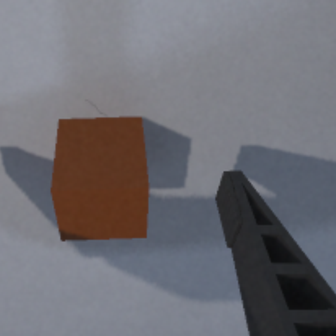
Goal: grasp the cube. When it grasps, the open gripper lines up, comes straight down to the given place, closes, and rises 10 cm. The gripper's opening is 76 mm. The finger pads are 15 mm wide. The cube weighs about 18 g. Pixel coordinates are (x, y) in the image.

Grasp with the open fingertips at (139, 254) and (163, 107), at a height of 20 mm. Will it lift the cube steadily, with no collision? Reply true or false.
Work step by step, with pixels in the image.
Way in: clear.
The fingers overlap it by 7 mm from their tips.
Width at the pads: 27 mm
Once gripped, the pads press on it head-on.
Weight: about 18 g
Center of mass: (102, 177), 12 mm horizontally from the middle of where it's gripped
The pads can hold that.
Answer: true
